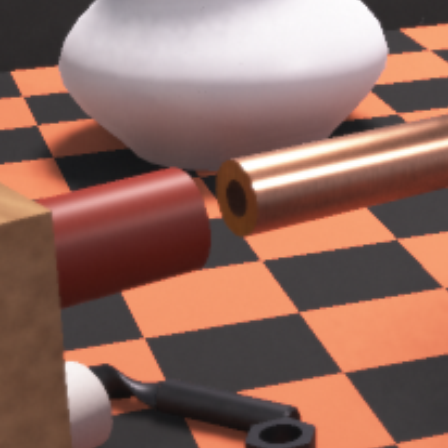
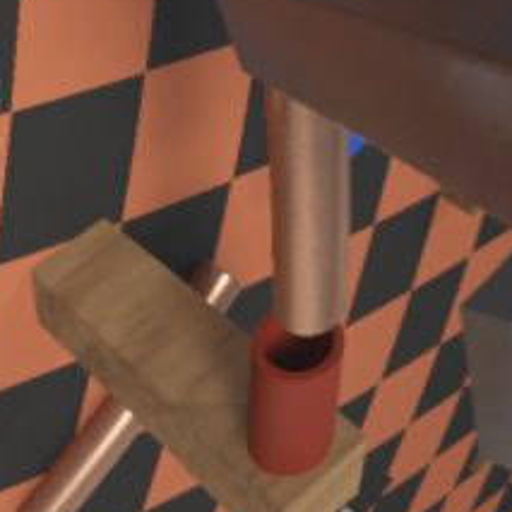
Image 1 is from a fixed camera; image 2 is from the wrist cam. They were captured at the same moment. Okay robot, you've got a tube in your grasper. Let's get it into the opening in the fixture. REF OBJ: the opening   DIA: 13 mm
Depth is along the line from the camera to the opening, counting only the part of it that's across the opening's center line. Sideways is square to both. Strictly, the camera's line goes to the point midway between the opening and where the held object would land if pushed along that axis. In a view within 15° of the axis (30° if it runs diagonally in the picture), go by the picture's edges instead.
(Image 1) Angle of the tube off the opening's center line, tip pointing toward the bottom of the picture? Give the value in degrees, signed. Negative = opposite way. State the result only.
-2

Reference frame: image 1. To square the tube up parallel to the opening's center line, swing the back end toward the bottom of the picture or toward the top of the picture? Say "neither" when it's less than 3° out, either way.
neither

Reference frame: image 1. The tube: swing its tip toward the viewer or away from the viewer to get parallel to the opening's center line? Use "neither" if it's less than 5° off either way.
neither

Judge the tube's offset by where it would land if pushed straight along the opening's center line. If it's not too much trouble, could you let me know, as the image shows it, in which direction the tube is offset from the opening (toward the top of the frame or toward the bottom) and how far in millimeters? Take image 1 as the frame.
Toward the top of the frame, 1.1 mm

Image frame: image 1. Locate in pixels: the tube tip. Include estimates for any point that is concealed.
(236, 198)

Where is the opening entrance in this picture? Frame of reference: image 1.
(183, 219)

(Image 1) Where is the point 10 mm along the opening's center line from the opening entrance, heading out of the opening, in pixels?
(238, 204)

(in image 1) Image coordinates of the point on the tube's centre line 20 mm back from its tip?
(340, 175)

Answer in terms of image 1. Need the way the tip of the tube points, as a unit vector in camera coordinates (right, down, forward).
[-0.75, 0.15, -0.64]

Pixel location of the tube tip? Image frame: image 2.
(309, 305)

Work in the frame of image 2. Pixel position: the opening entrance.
(297, 341)

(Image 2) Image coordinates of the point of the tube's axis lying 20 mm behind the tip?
(310, 211)

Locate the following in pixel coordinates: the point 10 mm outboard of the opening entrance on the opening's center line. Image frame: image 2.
(300, 300)

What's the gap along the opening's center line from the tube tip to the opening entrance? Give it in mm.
9.2 mm

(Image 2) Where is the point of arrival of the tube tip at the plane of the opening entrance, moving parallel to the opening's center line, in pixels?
(306, 343)

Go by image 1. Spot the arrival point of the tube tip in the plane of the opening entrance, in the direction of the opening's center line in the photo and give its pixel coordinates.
(185, 211)

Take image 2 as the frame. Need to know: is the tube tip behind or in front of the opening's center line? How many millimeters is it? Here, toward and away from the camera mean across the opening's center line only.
In front, 0.4 mm
